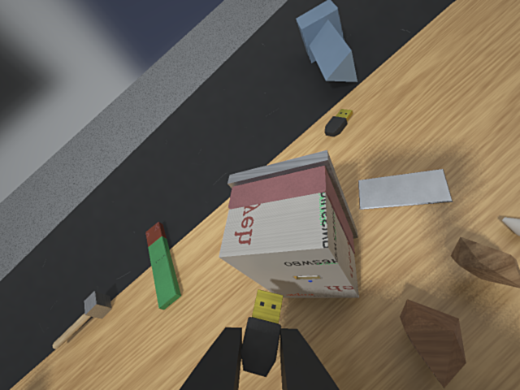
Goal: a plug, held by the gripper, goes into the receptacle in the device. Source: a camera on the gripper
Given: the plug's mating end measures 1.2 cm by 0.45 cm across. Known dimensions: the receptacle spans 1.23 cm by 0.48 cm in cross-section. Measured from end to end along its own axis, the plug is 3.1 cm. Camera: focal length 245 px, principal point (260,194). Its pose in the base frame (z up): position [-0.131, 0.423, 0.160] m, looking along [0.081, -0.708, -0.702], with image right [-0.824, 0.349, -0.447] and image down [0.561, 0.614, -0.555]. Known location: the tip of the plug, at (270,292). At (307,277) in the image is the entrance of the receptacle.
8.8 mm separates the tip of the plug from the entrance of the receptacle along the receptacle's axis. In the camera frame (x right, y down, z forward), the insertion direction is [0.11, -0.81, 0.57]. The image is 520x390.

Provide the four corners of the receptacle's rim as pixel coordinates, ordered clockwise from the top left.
(293,276), (318,275), (321,278), (296,279)
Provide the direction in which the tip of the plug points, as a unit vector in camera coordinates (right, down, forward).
[0.22, -0.83, 0.51]
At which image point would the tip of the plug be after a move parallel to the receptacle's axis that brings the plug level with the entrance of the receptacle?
(271,274)
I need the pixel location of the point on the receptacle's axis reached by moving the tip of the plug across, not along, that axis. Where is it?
(307,296)
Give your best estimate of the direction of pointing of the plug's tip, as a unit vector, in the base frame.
[-0.61, -0.79, 0.01]
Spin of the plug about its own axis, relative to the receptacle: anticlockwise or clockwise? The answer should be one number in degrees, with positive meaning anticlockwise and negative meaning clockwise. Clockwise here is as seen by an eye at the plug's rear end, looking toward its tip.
-26
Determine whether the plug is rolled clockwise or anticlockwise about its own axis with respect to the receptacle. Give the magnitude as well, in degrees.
clockwise, 26°
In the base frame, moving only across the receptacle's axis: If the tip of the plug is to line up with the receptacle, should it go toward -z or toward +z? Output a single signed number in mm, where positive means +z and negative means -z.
-6.8
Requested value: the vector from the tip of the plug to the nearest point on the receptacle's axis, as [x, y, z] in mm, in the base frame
[-13.4, 7.7, -6.8]
